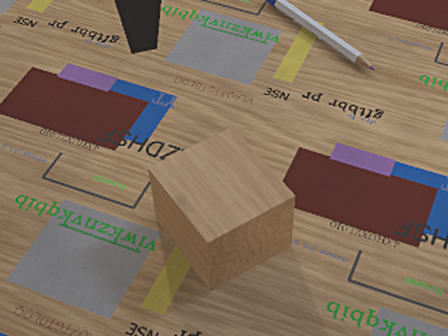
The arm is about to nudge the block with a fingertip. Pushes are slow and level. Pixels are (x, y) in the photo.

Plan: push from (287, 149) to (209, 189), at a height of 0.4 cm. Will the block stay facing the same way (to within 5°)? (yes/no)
no
